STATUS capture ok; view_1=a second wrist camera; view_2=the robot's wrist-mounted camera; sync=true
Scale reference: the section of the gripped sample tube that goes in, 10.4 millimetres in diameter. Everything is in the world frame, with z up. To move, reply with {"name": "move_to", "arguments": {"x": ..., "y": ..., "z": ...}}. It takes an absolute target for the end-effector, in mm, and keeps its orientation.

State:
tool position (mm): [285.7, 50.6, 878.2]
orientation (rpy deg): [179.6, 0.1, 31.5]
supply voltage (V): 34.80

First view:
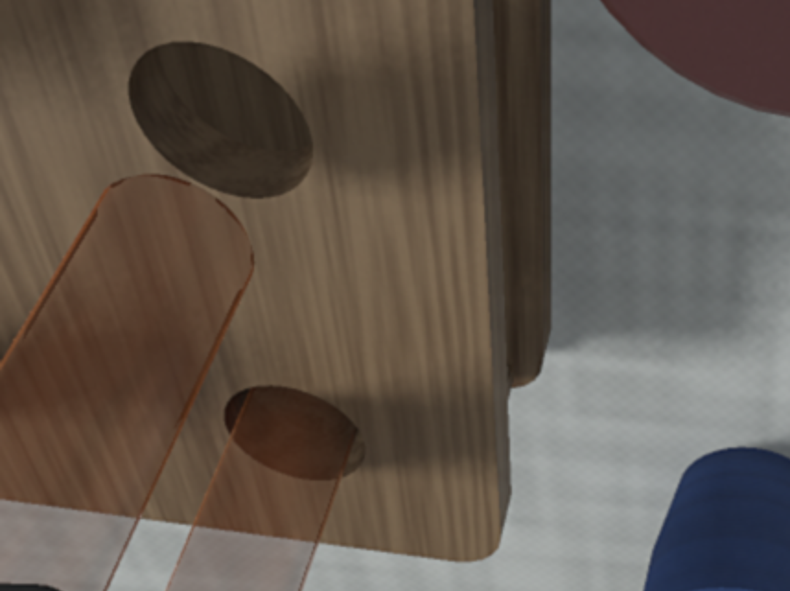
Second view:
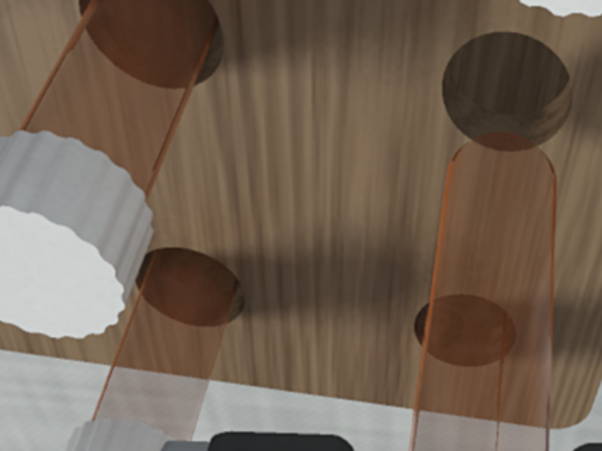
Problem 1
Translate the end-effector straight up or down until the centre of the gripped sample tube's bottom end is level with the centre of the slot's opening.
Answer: {"name": "move_to", "arguments": {"x": 285.7, "y": 50.6, "z": 866.9}}
